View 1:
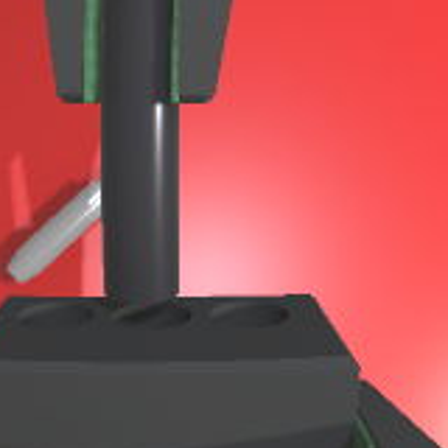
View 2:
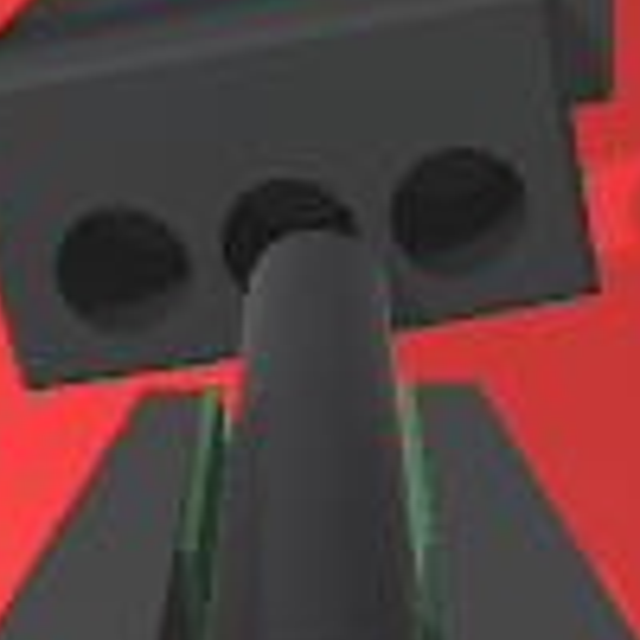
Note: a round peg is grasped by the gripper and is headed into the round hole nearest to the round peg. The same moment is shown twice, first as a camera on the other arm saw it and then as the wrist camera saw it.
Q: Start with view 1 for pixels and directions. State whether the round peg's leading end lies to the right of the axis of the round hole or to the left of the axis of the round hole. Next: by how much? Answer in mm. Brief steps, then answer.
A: Tip at (141, 292), round hole at (152, 315)
Gap along the axis ≈ 2.5 mm
Pushed straight in, it lands at (142, 306)
Its miss has a component of 9.5 px to the left
Scale that way ≈ 6.34 px/mm
Offset = 9.5 / 6.34 = 1.5 mm
So: Left, 1.5 mm
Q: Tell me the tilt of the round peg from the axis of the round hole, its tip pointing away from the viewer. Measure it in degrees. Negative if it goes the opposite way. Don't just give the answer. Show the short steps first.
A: If it were straight, the round peg would be seen about 72° from end-on
It's seen about 72° from end-on
Its tail end leans 72 - 72 = 0°
So: 0
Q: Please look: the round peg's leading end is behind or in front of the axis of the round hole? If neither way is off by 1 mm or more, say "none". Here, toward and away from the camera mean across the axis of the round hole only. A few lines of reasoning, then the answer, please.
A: View 1: tip at (141, 292), round hole at (152, 315)
View 2: tip at (318, 294), round hole at (290, 245)
Let g be the gap along the axis, d the offset away from view 1's camera, and s the offset to the right in view 1
s ≈ -1.5 mm
In view 1 it looks 3.7 mm out along the axis: 0.94 g + 0.34 d = 3.7
In view 2 it looks 4.1 mm out along the axis: 0.36 g + 0.88 d + 0.3 s = 4.1
Solving: g = 2.4 mm, d = 4.2 mm
So: Behind
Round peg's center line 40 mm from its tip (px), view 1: (140, 35)
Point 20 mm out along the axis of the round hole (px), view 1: (149, 186)
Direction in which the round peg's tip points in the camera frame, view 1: [-0.02, 0.99, 0.16]
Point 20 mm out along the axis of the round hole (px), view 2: (283, 340)
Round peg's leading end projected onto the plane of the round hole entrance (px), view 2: (318, 283)
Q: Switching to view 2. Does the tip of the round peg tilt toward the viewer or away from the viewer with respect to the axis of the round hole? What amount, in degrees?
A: 0°
